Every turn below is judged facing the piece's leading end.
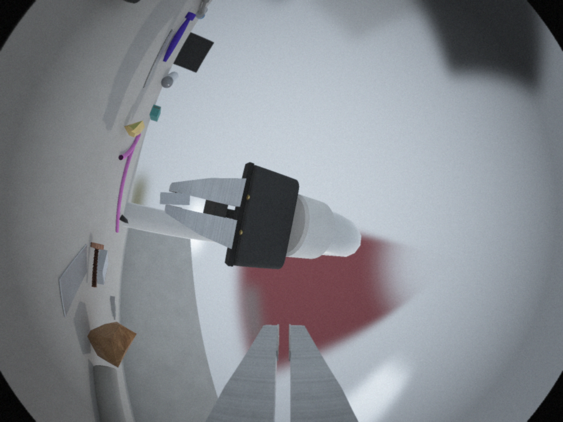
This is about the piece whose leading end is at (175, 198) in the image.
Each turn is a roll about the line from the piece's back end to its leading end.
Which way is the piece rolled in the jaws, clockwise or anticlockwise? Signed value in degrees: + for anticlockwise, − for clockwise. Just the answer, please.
11
